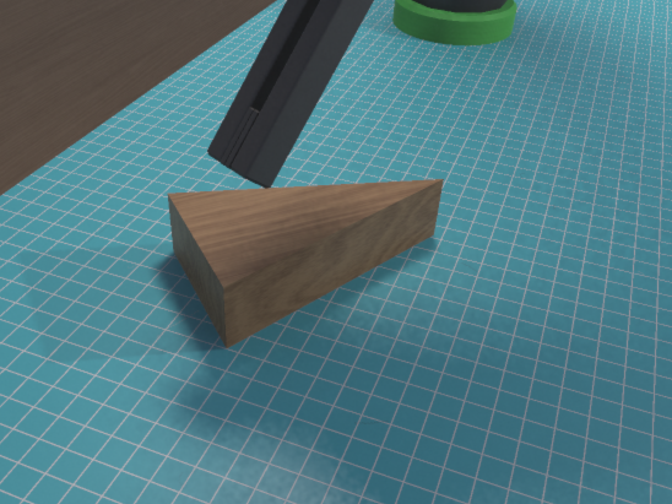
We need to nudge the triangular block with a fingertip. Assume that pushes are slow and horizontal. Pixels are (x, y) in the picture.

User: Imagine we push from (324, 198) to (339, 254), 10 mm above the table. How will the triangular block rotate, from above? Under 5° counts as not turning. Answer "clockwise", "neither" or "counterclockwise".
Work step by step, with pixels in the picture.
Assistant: In the picture, it goes mostly down.
The center of mass is at (283, 245). Projected to the push's height, it's at (283, 254).
The push's line passes right of the center of mass.
Pushing down, right of the center of mass, turns it clockwise.
Answer: clockwise
